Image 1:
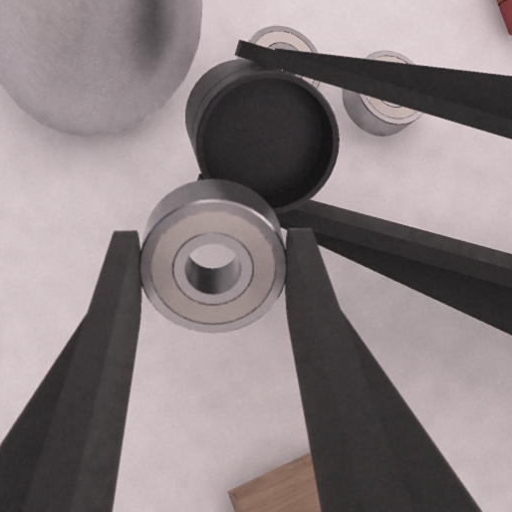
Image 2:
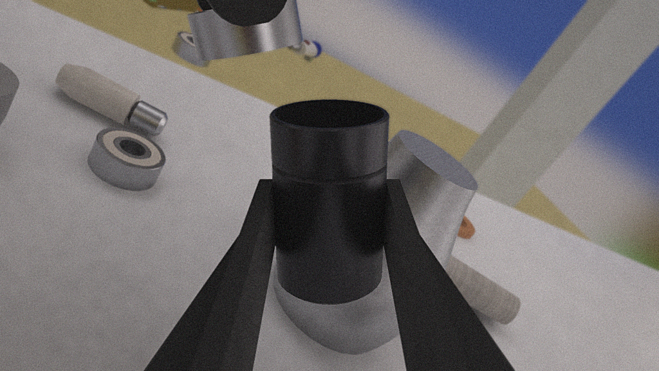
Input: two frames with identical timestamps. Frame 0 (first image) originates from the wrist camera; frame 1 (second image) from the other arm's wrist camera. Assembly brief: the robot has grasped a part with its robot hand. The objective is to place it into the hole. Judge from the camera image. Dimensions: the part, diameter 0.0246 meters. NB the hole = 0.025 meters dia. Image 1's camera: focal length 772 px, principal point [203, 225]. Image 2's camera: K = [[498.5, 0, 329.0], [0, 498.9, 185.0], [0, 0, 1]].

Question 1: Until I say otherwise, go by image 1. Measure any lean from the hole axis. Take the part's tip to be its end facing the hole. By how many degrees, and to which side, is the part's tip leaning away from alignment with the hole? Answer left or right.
4 degrees, right
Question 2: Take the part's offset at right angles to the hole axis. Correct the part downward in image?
No
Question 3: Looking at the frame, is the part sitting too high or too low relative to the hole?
Too low
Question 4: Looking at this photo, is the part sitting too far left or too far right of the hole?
It's sitting too far left.
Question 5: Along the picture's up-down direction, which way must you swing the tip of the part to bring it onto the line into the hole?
Downward
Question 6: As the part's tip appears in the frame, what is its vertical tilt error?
Tip tilted up
